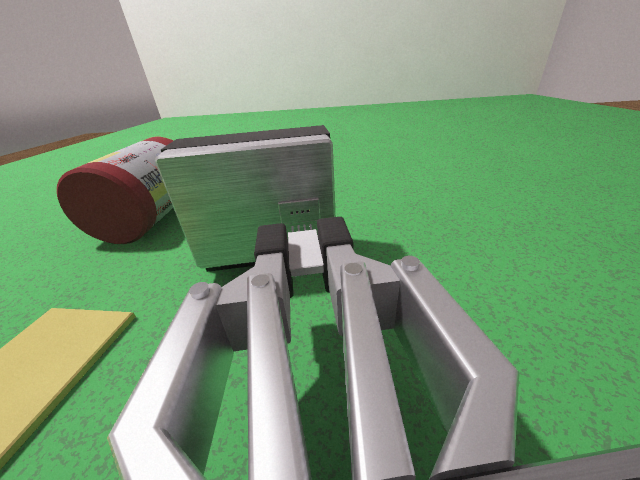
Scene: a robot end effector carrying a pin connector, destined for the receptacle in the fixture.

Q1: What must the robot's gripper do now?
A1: It's lined up and straight, so slide it straight in.
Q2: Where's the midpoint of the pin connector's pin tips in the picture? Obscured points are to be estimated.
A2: [301, 225]
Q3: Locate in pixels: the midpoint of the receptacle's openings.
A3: [299, 212]
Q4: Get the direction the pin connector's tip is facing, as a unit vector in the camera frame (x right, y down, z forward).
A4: [-0.12, -0.53, 0.84]
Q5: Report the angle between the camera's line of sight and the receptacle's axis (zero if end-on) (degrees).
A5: 26
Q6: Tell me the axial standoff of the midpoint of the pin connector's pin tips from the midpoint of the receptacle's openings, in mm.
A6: 12.8
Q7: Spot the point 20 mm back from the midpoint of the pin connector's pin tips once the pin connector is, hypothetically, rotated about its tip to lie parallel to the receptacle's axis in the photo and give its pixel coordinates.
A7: [304, 252]
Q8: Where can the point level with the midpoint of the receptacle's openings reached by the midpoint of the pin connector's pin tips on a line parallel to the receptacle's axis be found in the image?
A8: [299, 212]
